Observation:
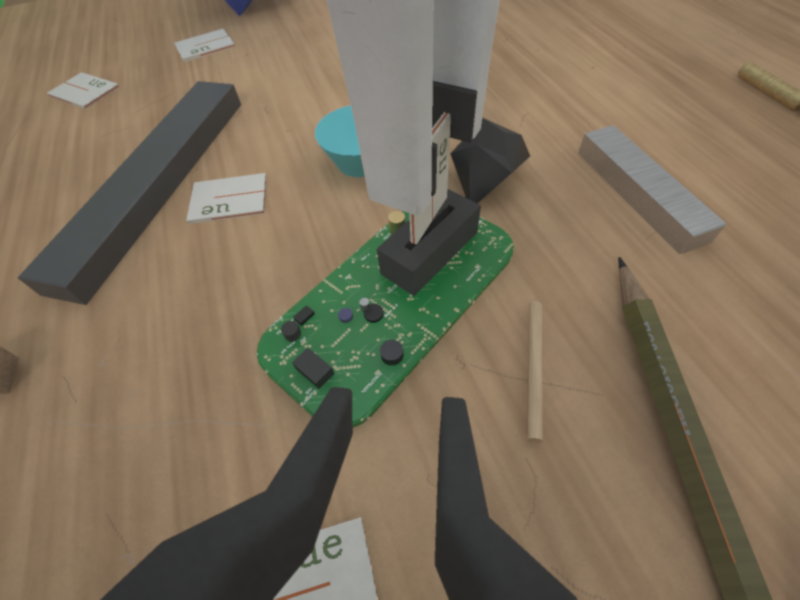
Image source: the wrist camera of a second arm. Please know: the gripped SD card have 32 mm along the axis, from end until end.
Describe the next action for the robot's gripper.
Roll the gripped SD card 13° clockwise, as seen from its top. Then slide it straight in.
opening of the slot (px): x=430, y=226
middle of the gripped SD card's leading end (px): x=429, y=219
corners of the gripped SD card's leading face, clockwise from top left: x=441, y=195, x=446, y=197, x=416, y=244, x=410, y=242
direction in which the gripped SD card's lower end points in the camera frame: [0.06, 0.57, 0.82]
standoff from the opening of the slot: 3.4 mm
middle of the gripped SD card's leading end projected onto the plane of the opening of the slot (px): x=429, y=226
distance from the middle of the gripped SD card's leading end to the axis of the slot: 0.3 mm
